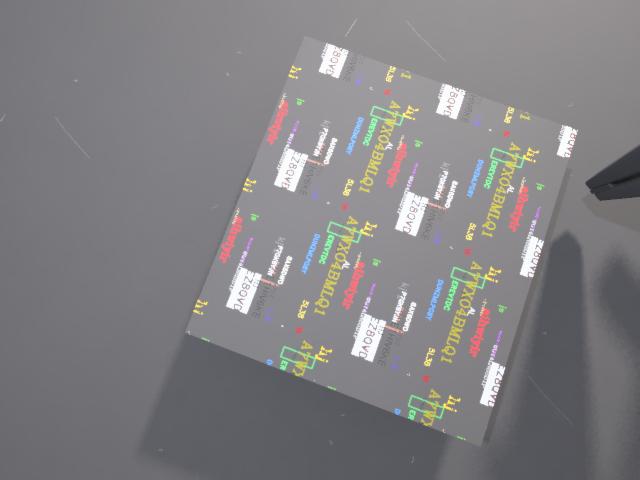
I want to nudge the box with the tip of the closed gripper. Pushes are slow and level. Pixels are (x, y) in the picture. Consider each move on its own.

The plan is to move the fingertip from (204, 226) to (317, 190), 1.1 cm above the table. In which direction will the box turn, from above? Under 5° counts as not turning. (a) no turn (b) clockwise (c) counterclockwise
b

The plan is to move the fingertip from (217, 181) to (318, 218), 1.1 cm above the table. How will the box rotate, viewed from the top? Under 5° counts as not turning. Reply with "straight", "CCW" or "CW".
straight

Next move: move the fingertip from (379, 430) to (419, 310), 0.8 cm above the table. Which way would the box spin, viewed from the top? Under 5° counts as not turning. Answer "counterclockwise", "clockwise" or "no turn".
counterclockwise

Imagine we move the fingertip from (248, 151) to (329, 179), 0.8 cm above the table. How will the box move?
It slides, and turns clockwise by about 10° (seen from above).

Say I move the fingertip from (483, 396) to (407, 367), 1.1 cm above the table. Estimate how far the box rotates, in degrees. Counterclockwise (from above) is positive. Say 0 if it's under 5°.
-16
